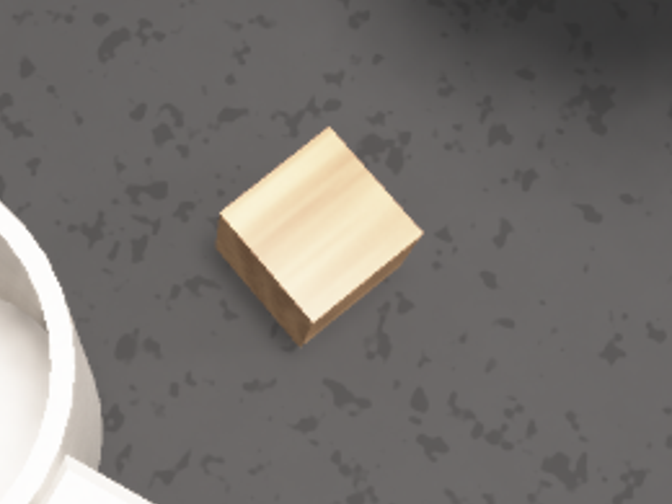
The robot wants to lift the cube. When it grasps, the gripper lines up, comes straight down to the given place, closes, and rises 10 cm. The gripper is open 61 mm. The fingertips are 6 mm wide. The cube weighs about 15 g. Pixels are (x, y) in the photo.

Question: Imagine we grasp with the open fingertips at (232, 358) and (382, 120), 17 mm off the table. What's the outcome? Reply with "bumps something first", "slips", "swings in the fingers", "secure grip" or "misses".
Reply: secure grip
